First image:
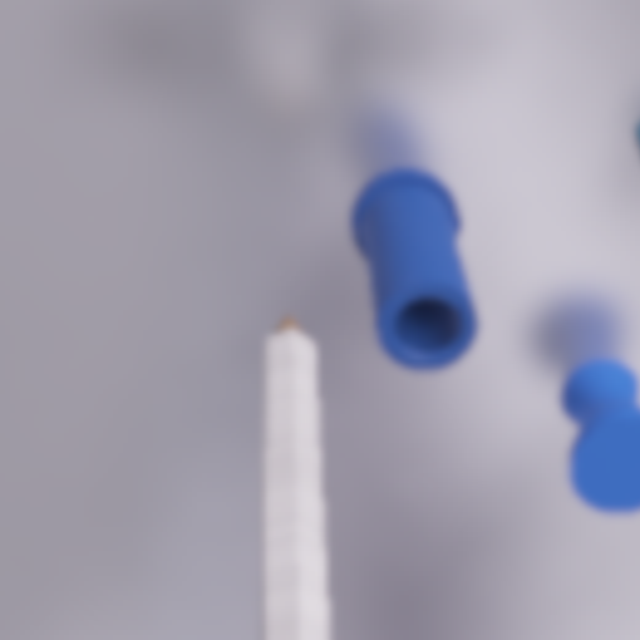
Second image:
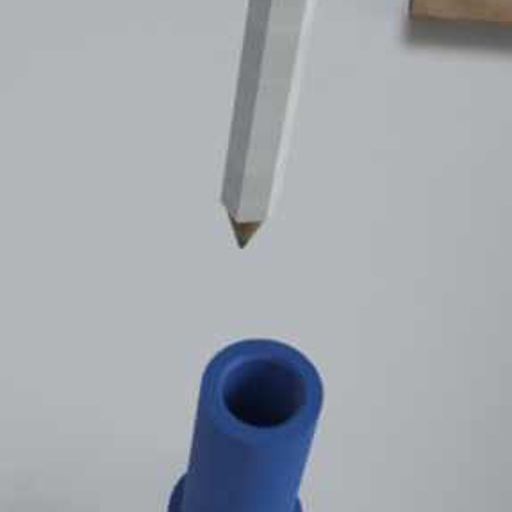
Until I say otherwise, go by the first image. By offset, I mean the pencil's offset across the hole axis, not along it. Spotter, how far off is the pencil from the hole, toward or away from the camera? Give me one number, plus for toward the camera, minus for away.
+6 mm
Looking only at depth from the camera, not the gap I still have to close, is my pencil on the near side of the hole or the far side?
It's on the near side.
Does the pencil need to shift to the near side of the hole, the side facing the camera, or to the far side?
far
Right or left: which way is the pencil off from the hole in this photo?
It's off to the left.
